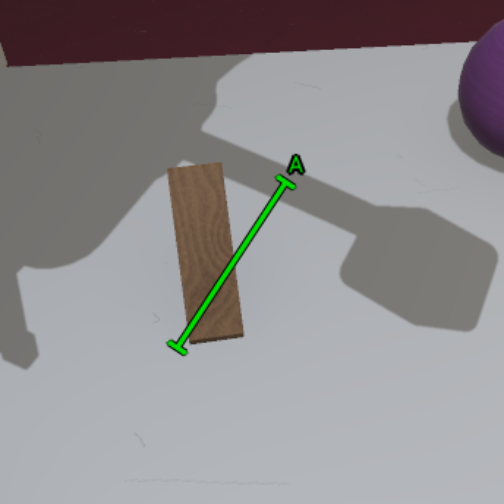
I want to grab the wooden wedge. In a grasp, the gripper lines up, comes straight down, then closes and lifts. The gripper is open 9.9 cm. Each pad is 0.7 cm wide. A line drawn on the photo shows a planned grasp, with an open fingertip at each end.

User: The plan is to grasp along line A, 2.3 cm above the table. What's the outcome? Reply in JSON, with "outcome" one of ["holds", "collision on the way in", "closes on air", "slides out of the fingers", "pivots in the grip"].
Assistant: {"outcome": "slides out of the fingers"}
